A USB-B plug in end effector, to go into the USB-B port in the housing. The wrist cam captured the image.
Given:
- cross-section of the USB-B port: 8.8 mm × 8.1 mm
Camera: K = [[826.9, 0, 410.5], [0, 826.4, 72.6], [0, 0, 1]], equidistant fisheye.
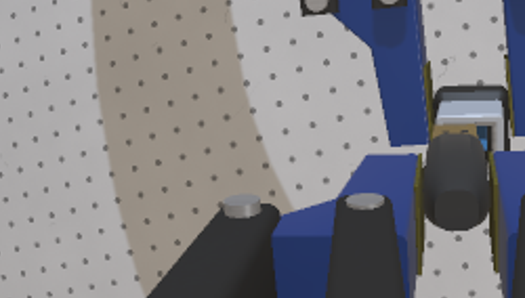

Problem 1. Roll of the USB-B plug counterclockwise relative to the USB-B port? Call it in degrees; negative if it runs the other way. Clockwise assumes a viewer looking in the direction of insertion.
-0.3
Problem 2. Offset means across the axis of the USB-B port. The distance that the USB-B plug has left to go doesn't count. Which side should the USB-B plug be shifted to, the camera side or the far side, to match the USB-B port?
The far side, 1.2 mm.
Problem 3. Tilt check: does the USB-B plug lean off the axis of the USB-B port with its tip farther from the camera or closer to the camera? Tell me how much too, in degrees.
Farther, 0.6°
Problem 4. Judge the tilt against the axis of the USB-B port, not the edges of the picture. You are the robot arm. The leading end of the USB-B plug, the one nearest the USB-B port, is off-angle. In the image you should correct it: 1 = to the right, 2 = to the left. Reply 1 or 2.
1
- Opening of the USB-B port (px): [470, 146]
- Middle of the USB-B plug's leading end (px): [455, 142]
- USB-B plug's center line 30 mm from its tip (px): [456, 192]
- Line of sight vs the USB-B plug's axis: 15.0°
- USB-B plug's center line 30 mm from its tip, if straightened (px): [448, 193]
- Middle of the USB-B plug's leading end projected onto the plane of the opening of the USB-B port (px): [455, 138]
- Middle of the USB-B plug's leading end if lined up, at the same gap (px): [470, 150]
